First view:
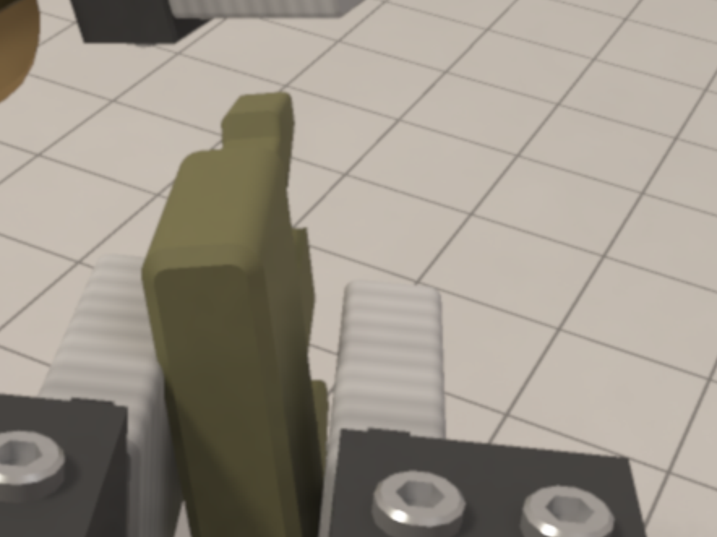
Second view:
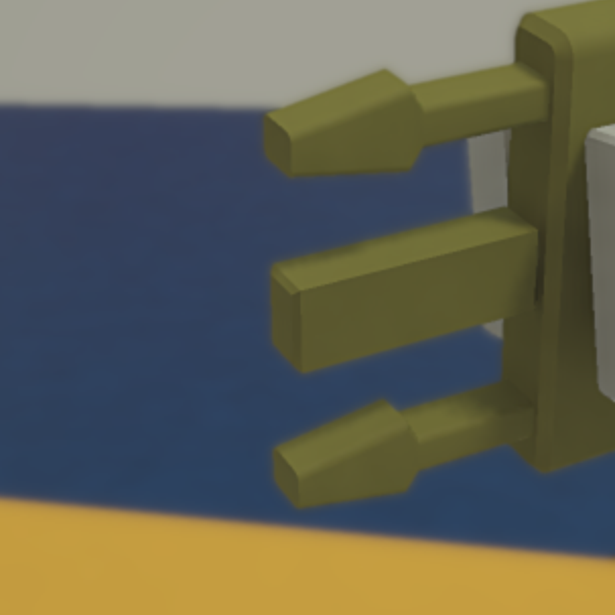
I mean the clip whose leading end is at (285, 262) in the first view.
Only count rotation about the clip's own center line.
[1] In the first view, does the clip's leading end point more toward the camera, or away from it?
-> away
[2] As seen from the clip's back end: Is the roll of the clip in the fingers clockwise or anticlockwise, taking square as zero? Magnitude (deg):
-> anticlockwise, 11.0°
